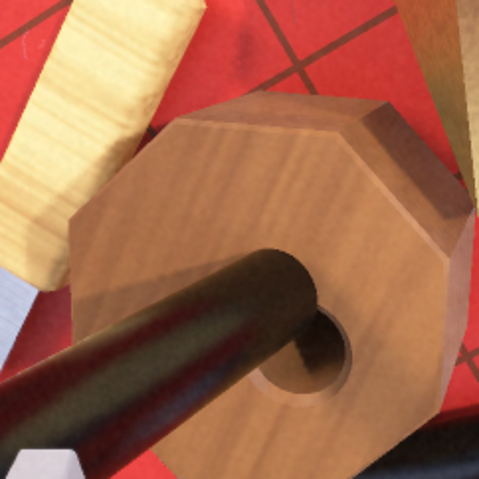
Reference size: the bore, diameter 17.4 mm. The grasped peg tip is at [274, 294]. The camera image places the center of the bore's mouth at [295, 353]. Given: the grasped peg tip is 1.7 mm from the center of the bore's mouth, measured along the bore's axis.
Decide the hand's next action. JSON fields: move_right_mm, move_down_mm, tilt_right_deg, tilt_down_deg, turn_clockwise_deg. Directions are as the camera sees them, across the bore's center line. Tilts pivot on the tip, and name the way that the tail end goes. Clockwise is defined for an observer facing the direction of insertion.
{"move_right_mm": 2.8, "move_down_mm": 11.5, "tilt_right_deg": 11, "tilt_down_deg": 0, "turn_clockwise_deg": 0}
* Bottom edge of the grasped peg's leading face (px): [276, 339]
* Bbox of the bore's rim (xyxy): [248, 307, 343, 397]
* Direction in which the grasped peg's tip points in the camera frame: [0.30, -0.20, 0.93]
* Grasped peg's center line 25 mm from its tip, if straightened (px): [217, 352]
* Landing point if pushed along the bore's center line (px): [277, 291]
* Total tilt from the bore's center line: 10.5 deg
